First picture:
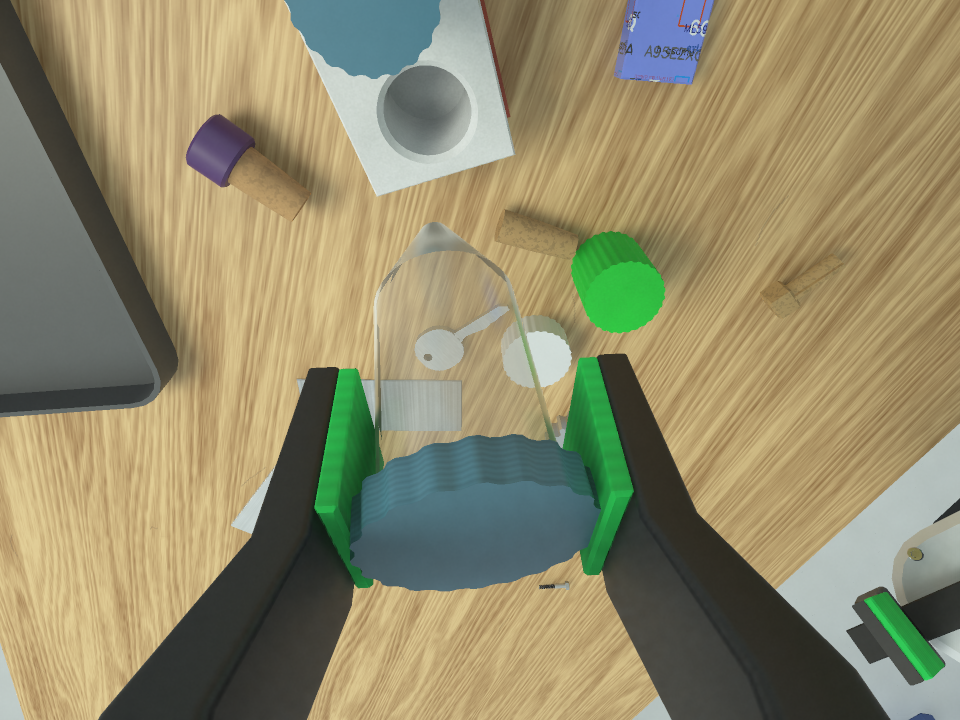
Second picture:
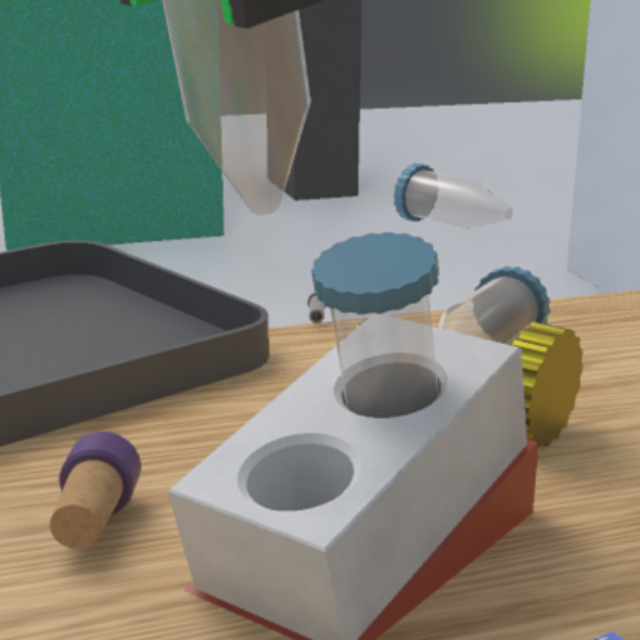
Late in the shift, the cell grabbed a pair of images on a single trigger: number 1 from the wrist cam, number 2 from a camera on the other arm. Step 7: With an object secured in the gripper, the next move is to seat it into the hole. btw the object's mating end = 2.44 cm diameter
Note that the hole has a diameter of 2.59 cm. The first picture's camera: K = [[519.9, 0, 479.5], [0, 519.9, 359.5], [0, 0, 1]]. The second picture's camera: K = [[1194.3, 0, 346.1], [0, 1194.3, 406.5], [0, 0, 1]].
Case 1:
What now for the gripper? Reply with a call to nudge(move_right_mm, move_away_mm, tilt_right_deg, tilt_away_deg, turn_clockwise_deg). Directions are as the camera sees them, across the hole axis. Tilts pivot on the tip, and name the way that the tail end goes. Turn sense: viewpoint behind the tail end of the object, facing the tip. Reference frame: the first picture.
nudge(-0.1, 4.0, -3, -1, 0)

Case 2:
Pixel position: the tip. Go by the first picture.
(434, 235)

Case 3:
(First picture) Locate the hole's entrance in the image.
(427, 115)

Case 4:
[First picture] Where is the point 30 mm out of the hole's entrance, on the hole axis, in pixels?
(430, 165)

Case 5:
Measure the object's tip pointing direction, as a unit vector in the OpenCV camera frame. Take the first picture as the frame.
[-0.14, -0.74, 0.66]

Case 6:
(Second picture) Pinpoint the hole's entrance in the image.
(298, 470)

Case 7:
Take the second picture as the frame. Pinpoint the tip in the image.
(264, 207)

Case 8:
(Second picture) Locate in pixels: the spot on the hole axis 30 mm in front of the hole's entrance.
(278, 365)

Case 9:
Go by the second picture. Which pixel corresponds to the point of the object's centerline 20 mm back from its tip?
(249, 117)

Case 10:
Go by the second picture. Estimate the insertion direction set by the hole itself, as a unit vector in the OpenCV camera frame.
[0.13, 0.81, 0.57]

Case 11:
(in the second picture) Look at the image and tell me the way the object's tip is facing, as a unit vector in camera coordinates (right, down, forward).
[0.11, 0.79, 0.61]

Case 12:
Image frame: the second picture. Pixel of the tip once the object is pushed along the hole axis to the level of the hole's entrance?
(312, 462)

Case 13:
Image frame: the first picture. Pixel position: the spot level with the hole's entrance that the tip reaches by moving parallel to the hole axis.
(427, 101)

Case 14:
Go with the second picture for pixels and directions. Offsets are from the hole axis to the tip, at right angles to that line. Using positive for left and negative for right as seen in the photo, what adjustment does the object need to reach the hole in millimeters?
+3.5 mm

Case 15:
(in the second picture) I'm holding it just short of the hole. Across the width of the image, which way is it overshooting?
To the right.

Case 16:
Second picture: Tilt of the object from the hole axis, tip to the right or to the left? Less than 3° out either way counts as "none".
none

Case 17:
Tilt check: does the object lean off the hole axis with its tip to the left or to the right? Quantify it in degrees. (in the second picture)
1° left

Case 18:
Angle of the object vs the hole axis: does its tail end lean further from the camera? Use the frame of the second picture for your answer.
no

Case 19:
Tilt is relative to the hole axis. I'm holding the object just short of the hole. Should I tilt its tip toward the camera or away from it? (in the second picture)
Toward the camera.
